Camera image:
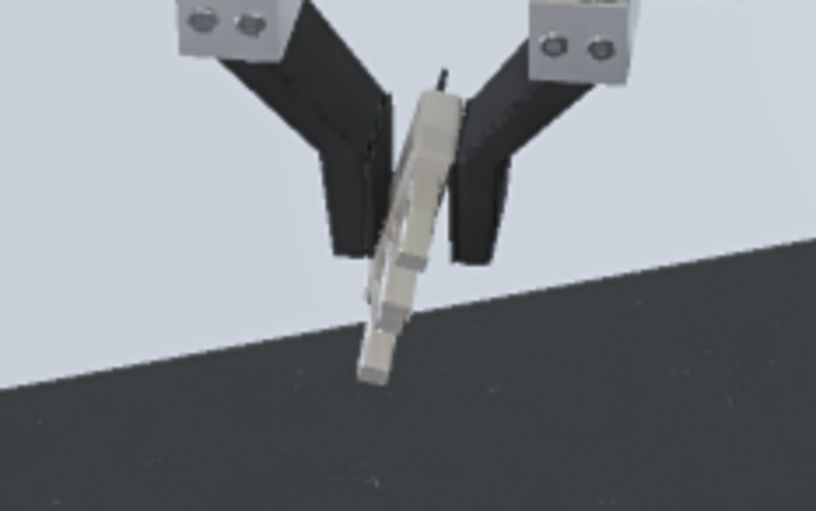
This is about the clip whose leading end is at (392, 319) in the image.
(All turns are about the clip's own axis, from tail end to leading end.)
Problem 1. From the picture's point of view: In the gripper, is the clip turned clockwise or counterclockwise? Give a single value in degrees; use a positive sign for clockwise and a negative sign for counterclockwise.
16

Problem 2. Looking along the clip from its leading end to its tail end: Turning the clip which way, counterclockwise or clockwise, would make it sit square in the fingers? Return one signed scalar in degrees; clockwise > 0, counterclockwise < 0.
-16

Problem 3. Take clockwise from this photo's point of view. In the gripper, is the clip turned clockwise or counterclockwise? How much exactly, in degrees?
Clockwise, 16°

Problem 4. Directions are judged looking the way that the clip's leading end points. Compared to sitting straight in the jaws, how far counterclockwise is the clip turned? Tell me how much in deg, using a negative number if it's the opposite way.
16
